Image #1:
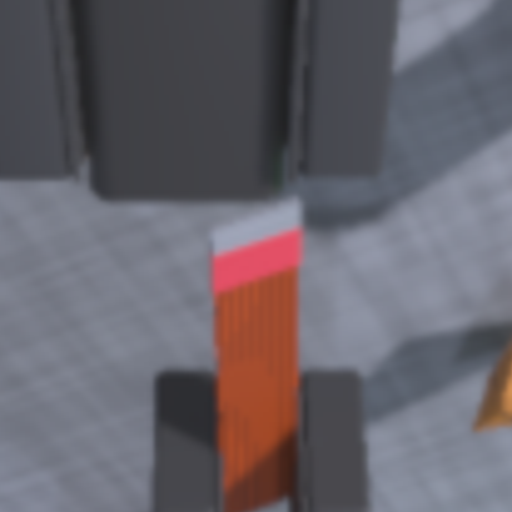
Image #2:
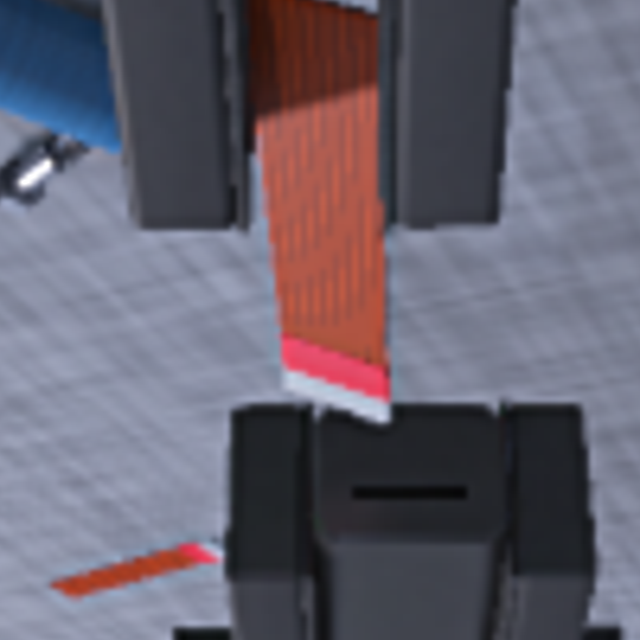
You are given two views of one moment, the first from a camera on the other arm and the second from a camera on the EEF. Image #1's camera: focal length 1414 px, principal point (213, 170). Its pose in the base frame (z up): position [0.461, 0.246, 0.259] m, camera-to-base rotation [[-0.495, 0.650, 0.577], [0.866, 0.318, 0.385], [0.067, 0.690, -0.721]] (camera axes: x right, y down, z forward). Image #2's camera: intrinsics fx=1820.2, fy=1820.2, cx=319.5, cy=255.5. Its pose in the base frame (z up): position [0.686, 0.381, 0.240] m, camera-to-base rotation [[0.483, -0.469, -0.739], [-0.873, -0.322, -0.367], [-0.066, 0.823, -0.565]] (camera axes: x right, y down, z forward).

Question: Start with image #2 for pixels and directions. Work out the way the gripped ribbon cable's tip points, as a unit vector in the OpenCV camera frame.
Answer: [0.04, 0.57, 0.82]
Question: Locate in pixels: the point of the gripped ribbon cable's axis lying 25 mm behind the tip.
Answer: (327, 254)
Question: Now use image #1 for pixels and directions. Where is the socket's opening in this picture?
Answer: (187, 167)
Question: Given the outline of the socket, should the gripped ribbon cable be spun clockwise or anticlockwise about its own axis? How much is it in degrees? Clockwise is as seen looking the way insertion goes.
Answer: 23° anticlockwise
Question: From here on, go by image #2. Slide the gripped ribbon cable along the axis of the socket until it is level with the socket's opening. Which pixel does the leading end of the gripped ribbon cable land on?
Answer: (339, 458)
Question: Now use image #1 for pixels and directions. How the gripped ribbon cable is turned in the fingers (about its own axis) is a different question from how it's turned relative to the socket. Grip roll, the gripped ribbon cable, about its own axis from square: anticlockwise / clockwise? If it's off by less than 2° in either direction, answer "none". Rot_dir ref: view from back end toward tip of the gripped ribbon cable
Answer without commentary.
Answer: clockwise
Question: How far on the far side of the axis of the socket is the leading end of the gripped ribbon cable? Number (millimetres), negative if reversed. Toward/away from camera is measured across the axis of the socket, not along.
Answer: 3.7
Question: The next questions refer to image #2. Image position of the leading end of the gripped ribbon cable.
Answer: (338, 402)
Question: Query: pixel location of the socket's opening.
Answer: (410, 489)
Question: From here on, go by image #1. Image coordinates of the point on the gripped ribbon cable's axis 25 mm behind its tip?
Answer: (257, 359)
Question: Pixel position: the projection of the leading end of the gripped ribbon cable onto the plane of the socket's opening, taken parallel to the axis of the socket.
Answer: (256, 141)
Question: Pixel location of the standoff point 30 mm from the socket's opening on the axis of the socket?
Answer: (192, 350)
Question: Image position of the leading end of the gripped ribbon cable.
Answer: (254, 213)
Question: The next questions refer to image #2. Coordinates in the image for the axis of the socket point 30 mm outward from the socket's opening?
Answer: (417, 322)
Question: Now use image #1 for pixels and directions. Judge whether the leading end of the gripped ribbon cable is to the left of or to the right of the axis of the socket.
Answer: right
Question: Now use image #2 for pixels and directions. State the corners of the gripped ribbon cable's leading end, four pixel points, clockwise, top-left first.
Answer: (290, 380), (390, 415), (386, 423), (286, 389)
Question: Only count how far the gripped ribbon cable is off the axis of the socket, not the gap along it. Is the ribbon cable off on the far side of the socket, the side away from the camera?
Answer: Yes
